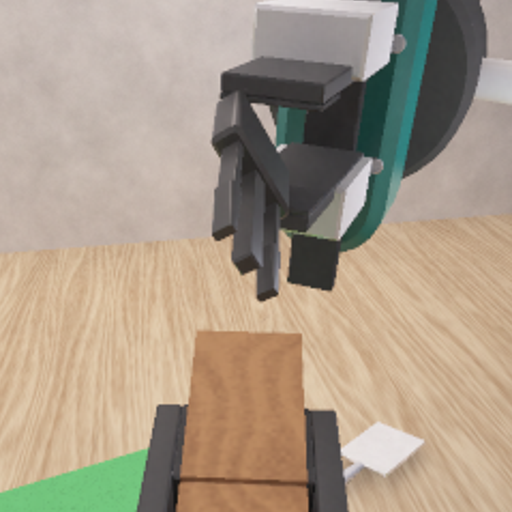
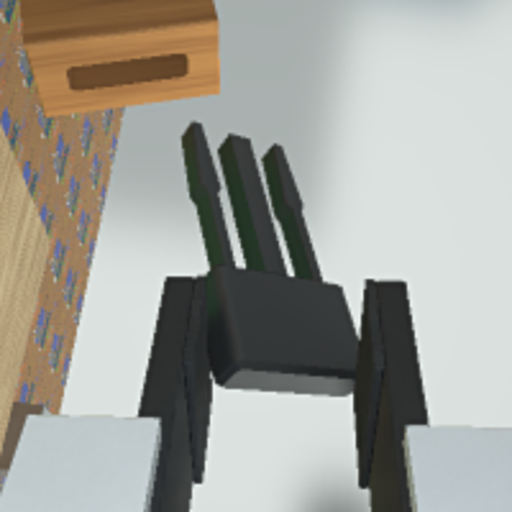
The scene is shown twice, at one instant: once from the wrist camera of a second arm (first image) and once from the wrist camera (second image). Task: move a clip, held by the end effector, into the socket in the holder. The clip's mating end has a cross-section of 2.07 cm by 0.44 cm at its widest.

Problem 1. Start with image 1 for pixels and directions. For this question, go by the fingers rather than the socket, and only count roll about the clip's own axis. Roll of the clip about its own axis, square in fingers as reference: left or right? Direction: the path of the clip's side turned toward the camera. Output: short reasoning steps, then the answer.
Across its tip, its midline runs from [236, 270] to [256, 260]
Square in the fingers, that would run from [234, 264] to [258, 266]
So it's rolled about 33° left
Final answer: Left
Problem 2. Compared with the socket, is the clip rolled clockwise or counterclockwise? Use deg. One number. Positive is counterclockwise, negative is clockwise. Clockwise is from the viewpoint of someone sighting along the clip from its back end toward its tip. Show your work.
Across its tip, its midline runs from [236, 270] to [256, 260]
Matched to the socket, that would run from [234, 265] to [258, 265]
So it's rolled about 31° clockwise
Final answer: -31
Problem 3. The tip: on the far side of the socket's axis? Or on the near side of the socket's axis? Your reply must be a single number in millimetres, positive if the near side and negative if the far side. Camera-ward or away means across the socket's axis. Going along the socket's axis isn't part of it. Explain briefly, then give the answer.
Image 1: tip at [246, 265], socket at [246, 397]
Image 2: tip at [232, 142], socket at [128, 72]
Let g be the gap along the axis, d the offset away from image 1's camera, and s the offset to the right in image 1
s ≈ -0.9 mm
In image 1 it looks 25.0 mm out along the axis: 0.74 g - 0.67 d = 25.0
In image 2 it looks 15.8 mm across the axis (right is positive): -1.0 d + 0.01 s = 15.8
Solving: g = 19.5 mm, d = -15.8 mm
Final answer: 15.8
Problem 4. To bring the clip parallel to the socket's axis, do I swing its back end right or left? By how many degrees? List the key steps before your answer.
Tip at [246, 265]
30 mm back along its center line: [251, 179]
If it were straight, that would be at [250, 180]
The difference has a component of 1.7 px right
At about 4.57 px/mm, that's 1.7 / 4.57 = 0.4 mm
Its back end leans asin(0.4 / 30) = 1° that way, so its tip points left
Final answer: Left, 1°
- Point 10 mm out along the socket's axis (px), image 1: [247, 360]
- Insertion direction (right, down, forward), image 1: [-0.06, 0.76, -0.64]
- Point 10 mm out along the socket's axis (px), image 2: [135, 111]
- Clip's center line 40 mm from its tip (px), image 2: [285, 341]
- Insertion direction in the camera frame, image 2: [-0.19, -0.84, 0.51]
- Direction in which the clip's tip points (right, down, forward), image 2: [-0.20, -0.83, 0.52]
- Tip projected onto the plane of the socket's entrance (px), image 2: [213, 64]
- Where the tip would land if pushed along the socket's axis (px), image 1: [243, 335]
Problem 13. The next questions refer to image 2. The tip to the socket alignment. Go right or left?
Left
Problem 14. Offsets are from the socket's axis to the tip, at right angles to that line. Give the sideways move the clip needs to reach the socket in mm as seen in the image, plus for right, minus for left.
-15.7 mm
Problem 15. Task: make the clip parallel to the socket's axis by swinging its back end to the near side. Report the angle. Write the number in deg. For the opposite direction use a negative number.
-1
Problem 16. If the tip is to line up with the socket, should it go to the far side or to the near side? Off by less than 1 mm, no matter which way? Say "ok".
Near side
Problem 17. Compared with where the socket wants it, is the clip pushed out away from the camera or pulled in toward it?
Pushed out
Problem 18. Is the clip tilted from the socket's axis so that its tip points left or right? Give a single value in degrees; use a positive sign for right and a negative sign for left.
-1
